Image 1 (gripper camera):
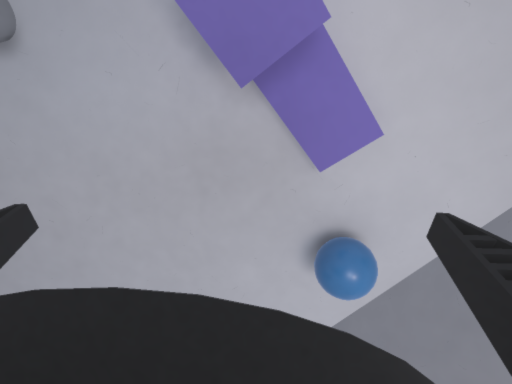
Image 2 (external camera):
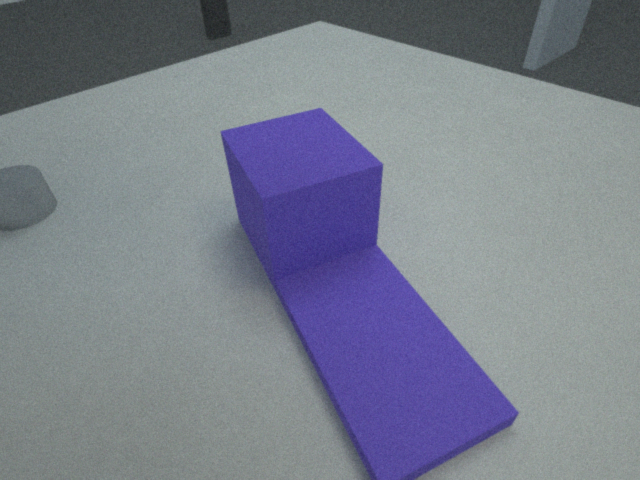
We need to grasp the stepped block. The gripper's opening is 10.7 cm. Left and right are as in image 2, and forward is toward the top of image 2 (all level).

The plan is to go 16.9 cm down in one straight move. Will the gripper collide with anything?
Yes.
